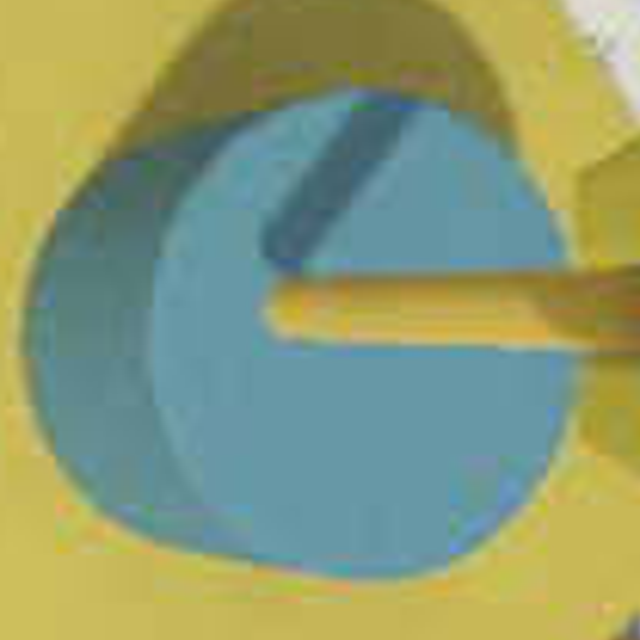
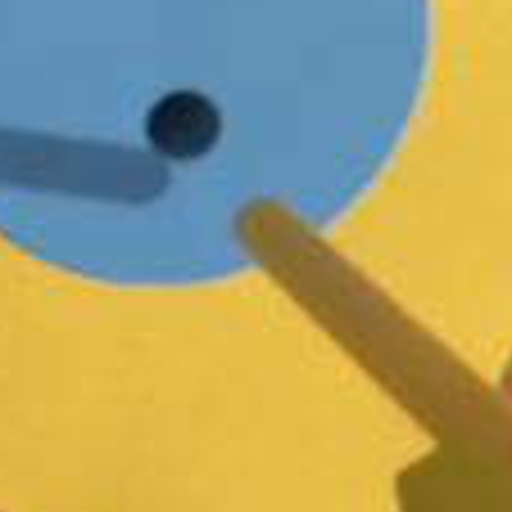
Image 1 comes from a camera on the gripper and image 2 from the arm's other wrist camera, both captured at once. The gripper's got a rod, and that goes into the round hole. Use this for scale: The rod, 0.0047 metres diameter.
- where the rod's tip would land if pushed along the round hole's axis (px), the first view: [237, 311]
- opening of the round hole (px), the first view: [307, 305]
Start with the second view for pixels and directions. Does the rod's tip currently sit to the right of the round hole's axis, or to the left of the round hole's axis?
right
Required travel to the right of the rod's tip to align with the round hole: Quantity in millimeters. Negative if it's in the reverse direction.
-4
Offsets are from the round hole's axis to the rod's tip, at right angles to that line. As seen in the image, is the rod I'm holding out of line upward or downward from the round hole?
downward
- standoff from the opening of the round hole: 9 mm
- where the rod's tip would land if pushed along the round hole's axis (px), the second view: [226, 187]
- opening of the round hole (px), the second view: [182, 126]
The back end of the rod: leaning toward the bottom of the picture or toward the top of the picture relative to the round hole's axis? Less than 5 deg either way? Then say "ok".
ok
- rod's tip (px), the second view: [262, 225]
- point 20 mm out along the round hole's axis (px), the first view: [436, 296]
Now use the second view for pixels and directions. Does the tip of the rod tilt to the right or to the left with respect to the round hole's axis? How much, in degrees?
left, 1 deg
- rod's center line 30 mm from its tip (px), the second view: [429, 382]
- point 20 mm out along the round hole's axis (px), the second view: [261, 208]
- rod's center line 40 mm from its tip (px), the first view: [604, 307]
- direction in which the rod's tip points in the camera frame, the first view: [-0.35, 0.00, 0.94]
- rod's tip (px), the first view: [290, 307]
